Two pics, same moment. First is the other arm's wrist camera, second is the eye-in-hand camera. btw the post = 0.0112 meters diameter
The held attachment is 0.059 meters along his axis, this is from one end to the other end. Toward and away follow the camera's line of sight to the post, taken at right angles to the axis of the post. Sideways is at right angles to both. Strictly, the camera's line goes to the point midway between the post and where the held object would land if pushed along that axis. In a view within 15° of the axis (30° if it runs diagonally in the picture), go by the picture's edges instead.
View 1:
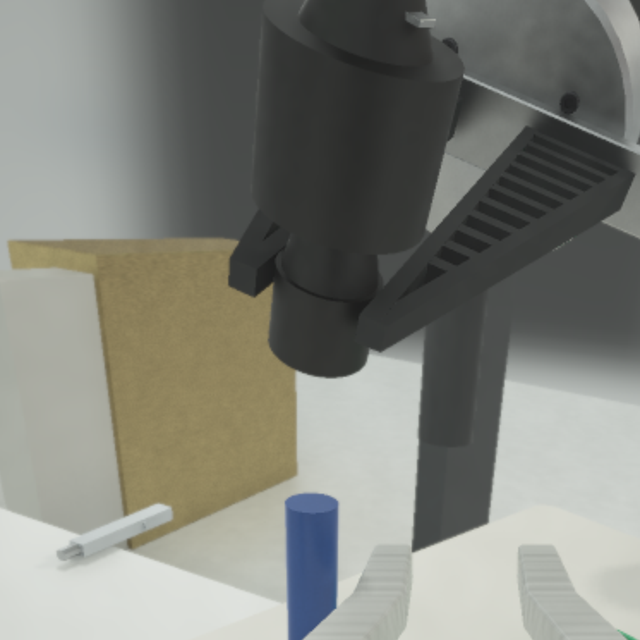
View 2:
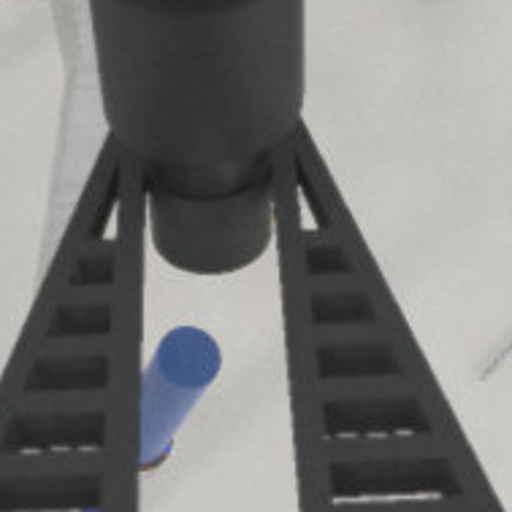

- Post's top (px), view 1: (312, 502)
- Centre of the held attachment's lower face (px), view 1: (318, 348)
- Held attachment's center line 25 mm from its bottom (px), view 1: (339, 212)
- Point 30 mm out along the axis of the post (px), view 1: (311, 357)
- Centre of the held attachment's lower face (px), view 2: (211, 232)
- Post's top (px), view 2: (189, 356)
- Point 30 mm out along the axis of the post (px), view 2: (234, 285)
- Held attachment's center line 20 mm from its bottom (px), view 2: (205, 130)
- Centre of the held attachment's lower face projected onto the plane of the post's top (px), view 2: (164, 317)
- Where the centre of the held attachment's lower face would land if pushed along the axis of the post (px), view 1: (318, 517)
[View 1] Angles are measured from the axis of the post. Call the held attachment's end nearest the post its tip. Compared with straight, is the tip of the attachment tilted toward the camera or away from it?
The tip is tilted 23.1° away from the camera.
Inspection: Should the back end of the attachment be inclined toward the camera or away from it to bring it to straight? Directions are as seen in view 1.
The back end should be inclined 23.1° away from the camera.
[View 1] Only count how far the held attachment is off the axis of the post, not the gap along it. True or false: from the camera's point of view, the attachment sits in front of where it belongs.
True
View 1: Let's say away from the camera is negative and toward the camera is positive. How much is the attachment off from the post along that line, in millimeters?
+8.0 mm
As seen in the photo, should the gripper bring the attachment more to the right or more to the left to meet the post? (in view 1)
It should bring it more to the left.
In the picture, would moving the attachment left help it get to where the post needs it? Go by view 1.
Yes
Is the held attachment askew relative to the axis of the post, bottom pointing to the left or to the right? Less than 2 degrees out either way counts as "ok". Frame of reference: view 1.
Left
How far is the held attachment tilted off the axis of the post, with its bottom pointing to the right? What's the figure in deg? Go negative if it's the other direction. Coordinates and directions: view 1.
-7.3
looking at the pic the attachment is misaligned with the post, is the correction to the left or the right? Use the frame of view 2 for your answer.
to the right
